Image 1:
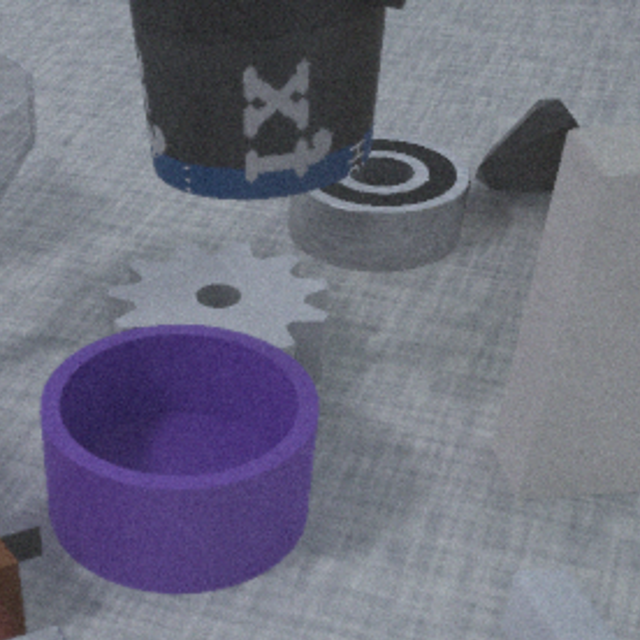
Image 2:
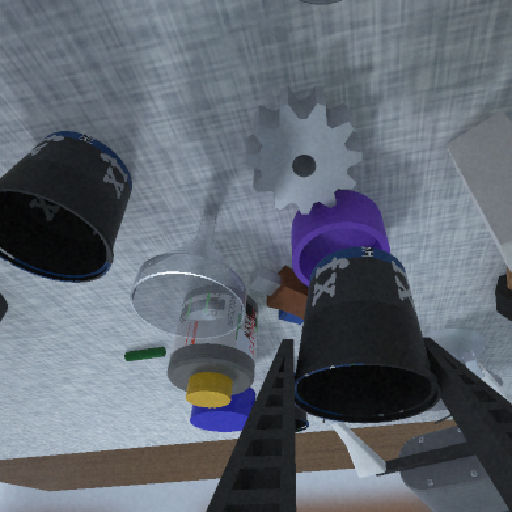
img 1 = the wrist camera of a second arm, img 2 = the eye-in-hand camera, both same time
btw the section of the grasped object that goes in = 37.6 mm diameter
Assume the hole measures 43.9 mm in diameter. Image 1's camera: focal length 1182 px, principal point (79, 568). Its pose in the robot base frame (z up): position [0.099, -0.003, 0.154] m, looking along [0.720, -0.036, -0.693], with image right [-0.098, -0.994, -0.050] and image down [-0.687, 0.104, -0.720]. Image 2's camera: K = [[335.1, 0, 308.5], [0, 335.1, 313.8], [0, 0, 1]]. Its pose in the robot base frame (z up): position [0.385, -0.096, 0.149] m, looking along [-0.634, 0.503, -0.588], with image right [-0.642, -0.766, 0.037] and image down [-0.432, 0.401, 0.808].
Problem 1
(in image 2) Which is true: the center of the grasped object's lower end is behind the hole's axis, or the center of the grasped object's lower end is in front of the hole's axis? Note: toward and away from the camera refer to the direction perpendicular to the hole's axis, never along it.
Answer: in front

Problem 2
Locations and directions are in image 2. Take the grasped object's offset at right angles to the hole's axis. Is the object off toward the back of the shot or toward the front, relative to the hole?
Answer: Toward the front

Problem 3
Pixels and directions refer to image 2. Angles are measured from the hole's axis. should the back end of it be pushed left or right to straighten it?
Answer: right

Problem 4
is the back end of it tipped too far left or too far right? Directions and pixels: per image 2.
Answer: left
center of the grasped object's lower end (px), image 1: (260, 153)
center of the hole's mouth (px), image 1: (178, 399)
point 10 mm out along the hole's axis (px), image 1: (178, 353)
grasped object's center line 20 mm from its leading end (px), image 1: (257, 33)
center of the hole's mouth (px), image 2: (340, 261)
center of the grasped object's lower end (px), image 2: (357, 282)
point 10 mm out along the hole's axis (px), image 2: (342, 275)
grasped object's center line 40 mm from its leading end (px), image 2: (361, 375)
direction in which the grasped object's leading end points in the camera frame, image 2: [0.05, -0.81, 0.59]
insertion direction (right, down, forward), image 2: [-0.04, -0.81, 0.59]
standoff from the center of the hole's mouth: 37.0 mm
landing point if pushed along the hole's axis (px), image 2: (347, 222)
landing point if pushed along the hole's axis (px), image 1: (249, 335)
